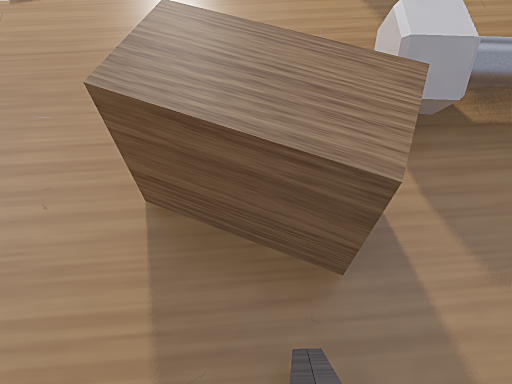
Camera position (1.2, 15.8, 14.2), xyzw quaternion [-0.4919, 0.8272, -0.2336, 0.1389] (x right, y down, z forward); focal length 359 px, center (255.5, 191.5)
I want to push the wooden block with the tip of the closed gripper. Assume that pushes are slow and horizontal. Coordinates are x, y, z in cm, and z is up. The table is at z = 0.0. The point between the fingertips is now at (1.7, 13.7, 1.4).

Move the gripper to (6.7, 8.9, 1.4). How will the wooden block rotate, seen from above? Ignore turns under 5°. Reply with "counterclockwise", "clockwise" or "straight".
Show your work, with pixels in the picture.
The push goes from (305, 359) to (337, 187).
In the picture, it goes mostly up.
The center of mass is at (258, 146). Projected to the push's height, it's at (258, 176).
The push's line passes right of the center of mass.
Pushing up, right of the center of mass, turns it counterclockwise.
Answer: counterclockwise
